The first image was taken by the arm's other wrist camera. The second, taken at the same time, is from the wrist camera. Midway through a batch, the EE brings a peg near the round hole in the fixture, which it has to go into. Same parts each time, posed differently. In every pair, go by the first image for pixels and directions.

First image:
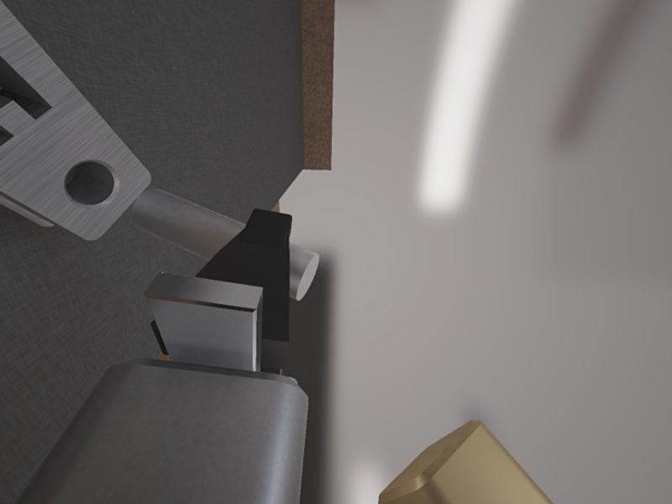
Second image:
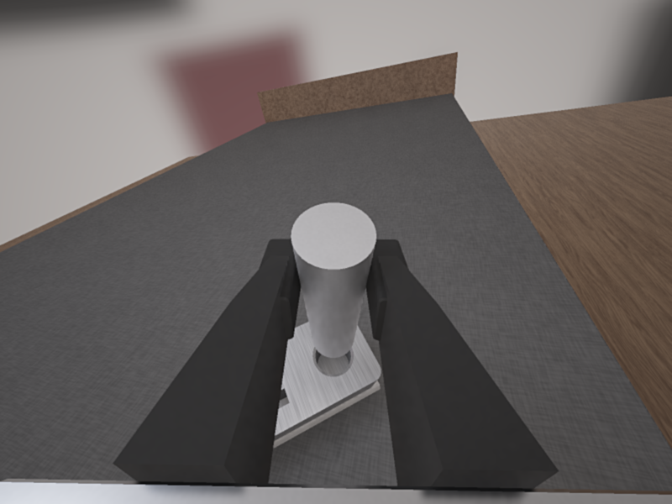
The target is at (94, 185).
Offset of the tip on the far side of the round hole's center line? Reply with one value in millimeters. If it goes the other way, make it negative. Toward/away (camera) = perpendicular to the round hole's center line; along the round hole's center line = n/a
0.0
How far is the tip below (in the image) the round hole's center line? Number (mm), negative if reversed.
0.0
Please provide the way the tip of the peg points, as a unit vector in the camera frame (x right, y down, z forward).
[-0.91, -0.37, 0.18]
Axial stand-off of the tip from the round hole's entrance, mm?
38.4 mm

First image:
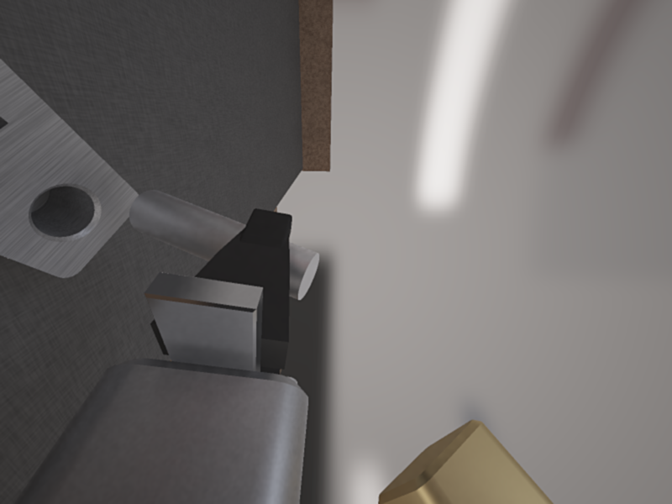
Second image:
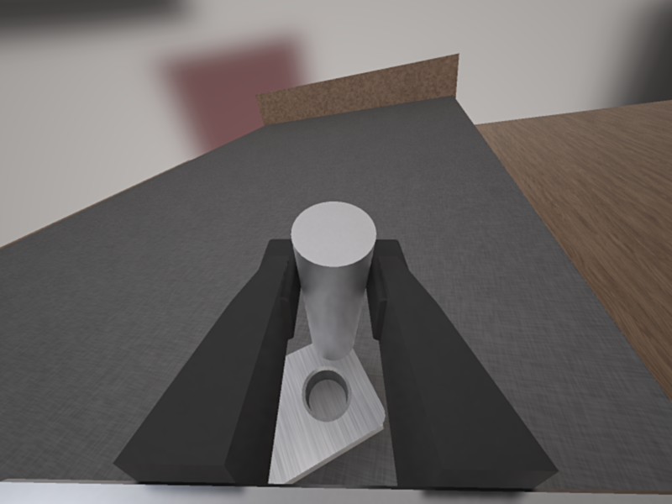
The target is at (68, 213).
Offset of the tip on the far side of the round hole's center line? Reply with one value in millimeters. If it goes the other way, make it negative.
16.9
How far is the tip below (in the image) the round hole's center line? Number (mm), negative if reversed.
-15.5
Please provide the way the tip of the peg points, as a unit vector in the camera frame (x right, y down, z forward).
[-0.92, -0.36, 0.16]
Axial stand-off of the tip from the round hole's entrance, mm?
18.6 mm

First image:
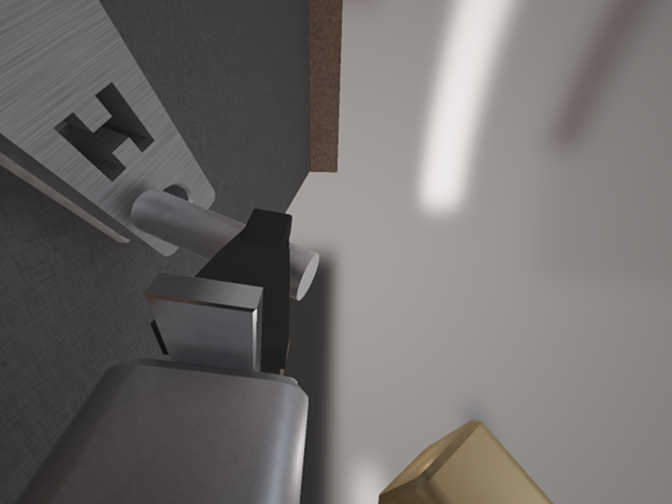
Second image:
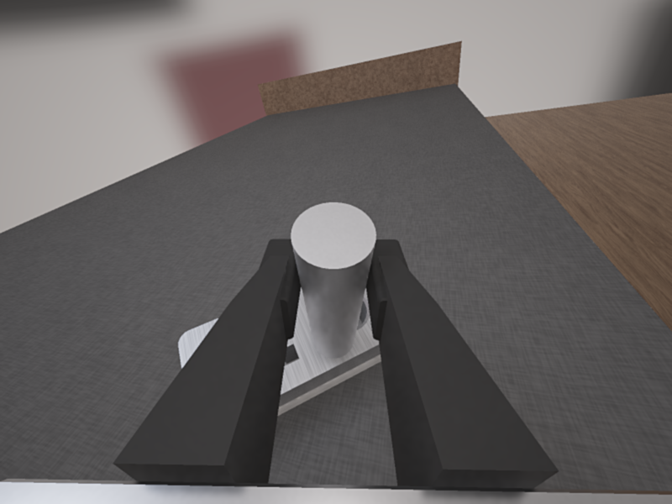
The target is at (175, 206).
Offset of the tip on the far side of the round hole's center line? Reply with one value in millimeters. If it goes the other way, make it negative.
-17.8
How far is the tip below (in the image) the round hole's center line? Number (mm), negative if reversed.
6.9
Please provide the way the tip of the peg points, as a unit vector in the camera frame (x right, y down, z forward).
[-0.91, -0.37, 0.17]
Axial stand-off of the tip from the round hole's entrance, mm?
5.2 mm
